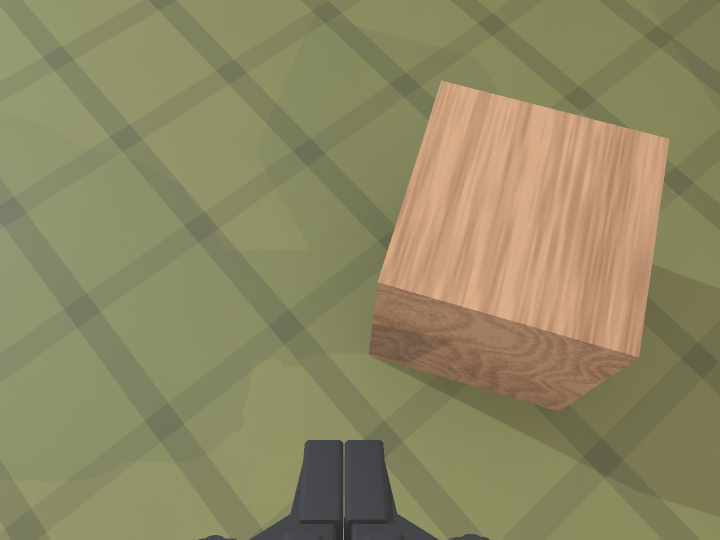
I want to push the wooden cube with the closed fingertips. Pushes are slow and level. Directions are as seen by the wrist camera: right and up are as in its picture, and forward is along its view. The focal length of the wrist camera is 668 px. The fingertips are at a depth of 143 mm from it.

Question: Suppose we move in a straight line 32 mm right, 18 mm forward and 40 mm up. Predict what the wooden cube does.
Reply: It slides along with almost no turn.

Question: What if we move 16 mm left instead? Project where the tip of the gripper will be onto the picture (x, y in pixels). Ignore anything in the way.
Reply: [269, 472]

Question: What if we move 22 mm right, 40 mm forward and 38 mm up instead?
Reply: [427, 290]
